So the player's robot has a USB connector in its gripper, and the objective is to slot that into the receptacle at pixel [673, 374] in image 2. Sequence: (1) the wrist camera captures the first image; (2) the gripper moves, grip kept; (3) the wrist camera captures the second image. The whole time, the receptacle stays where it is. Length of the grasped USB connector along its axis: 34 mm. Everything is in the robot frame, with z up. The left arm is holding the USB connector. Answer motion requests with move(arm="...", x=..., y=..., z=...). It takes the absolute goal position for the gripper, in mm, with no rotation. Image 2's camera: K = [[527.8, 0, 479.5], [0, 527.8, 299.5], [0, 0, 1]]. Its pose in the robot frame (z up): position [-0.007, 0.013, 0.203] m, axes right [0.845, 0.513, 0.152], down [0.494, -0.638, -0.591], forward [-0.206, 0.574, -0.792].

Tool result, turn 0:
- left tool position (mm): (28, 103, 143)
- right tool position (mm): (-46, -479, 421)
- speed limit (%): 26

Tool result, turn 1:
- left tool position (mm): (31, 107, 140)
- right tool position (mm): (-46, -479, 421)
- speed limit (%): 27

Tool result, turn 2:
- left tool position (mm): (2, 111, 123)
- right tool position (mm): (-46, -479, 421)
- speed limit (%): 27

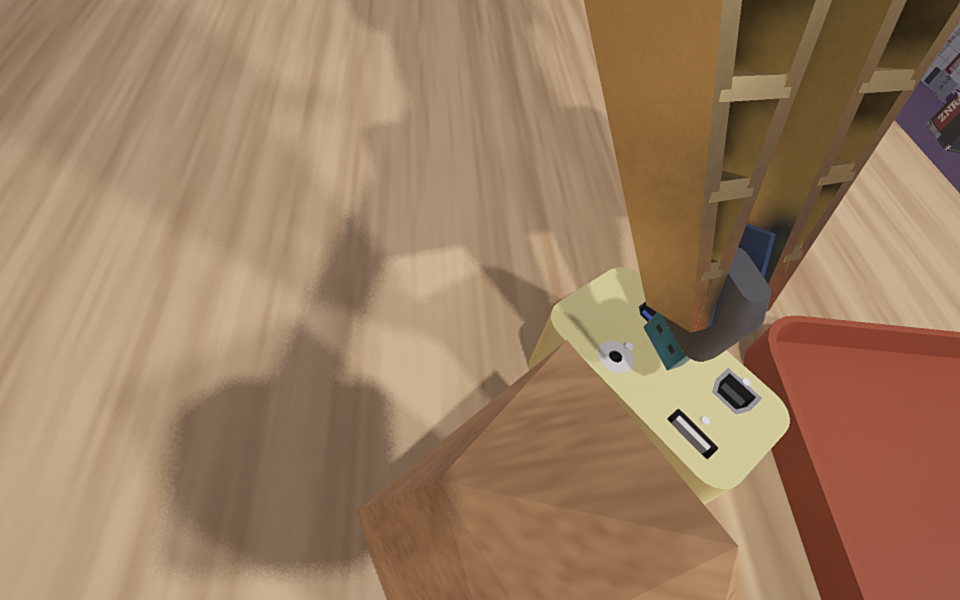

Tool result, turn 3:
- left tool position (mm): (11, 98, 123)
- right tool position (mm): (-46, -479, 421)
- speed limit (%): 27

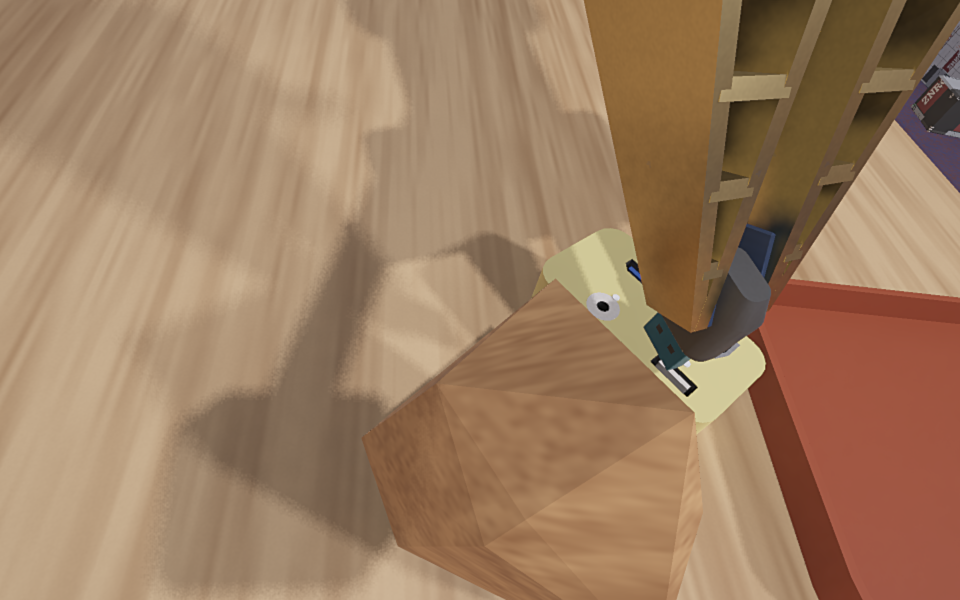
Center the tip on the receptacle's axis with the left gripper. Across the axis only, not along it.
move(arm="left", x=18, y=101, z=123)
